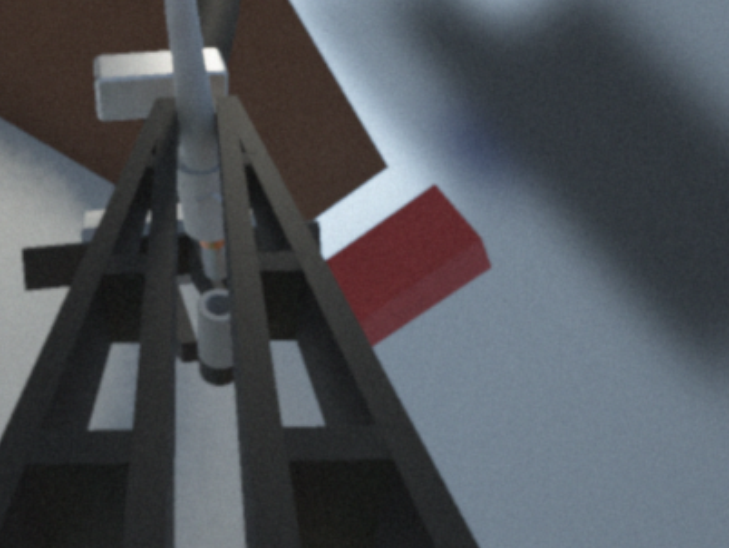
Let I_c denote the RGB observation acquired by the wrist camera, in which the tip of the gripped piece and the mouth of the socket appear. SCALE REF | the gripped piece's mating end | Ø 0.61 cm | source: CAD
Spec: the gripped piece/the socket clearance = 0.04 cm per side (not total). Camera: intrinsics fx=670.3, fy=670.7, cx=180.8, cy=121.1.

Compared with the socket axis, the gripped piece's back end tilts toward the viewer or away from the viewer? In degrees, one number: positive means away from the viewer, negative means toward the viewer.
-6

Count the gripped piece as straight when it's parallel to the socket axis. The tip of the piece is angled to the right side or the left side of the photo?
It is angled to the right side.

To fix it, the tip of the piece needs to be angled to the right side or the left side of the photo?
It needs to be angled to the left side.

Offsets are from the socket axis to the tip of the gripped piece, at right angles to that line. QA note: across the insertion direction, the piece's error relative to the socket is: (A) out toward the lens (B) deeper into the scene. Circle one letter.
A

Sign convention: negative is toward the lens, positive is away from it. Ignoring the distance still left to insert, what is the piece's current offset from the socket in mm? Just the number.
-4

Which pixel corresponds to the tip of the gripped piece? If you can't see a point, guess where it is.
(217, 270)

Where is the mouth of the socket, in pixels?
(219, 304)

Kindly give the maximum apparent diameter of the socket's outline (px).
28

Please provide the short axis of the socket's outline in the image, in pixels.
21

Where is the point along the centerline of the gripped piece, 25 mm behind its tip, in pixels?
(206, 191)

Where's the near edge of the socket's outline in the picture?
(219, 315)

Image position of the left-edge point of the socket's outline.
(205, 304)

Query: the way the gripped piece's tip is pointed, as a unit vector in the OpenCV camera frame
[0.13, 0.80, 0.59]

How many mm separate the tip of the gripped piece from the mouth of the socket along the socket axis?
15 mm

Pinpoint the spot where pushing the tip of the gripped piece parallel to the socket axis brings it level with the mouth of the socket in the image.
(218, 317)

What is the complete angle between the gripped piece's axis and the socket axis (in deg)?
8
